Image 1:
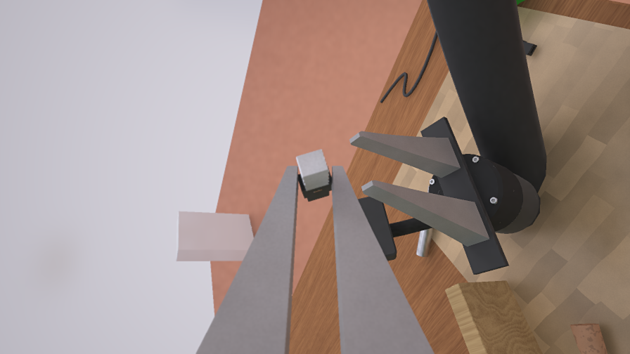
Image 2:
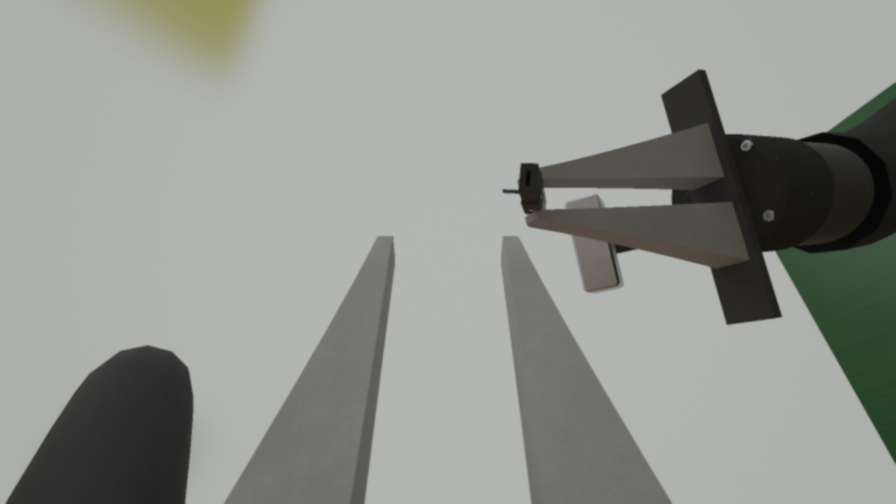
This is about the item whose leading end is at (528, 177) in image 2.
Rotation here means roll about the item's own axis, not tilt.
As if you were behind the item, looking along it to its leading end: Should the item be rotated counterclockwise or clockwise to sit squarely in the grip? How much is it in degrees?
17 degrees clockwise
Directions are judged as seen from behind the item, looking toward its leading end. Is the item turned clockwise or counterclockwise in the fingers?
counterclockwise
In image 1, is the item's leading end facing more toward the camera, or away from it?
away
